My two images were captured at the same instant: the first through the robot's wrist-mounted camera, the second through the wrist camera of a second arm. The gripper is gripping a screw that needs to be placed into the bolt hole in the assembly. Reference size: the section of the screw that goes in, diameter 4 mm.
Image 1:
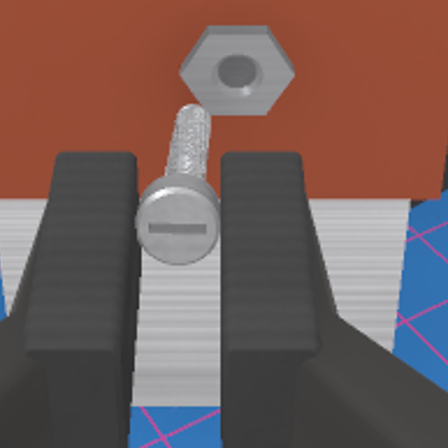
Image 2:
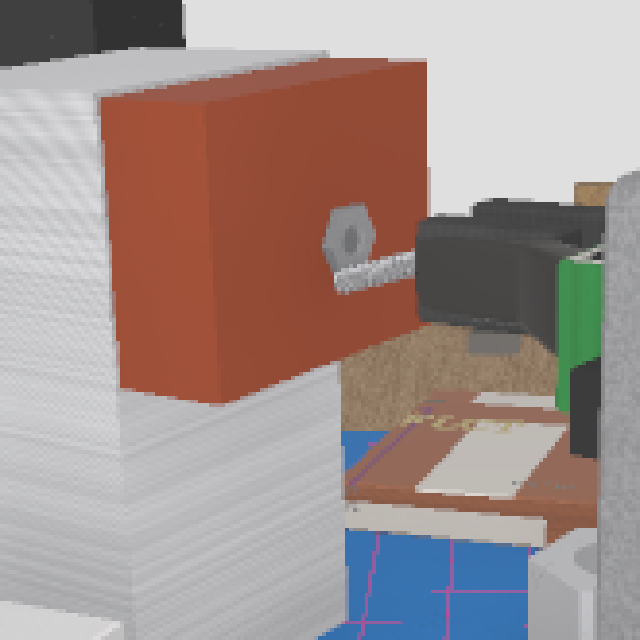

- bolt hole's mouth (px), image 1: x=237, y=75
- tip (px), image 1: x=193, y=120
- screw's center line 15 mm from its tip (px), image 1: x=186, y=170
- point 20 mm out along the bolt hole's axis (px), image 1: x=241, y=194
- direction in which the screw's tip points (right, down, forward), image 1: [0.03, -0.27, 0.96]
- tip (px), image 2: x=340, y=281
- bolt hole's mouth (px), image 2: x=354, y=241
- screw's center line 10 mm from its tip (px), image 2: x=388, y=269
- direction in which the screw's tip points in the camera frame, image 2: [-0.71, 0.09, 0.69]
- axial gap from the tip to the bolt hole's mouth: 0.06 cm
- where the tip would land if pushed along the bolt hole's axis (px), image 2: x=337, y=281
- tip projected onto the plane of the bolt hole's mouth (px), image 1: x=193, y=116
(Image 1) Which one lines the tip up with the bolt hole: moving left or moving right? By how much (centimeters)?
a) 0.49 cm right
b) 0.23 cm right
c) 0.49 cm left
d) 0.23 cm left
a
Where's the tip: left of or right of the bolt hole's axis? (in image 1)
left
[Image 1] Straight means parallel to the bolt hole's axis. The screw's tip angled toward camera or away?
away
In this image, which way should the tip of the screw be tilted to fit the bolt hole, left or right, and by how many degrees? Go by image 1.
Left, 2 degrees
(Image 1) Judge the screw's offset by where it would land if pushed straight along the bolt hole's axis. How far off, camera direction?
5.6 mm too far from the camera.
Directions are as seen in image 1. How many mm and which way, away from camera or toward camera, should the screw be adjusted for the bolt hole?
5.6 mm toward the camera.
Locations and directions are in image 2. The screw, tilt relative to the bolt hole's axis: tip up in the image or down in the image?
down
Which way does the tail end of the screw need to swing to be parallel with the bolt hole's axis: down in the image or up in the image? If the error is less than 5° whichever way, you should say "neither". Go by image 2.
down
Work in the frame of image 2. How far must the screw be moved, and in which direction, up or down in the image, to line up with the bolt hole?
6.6 mm up
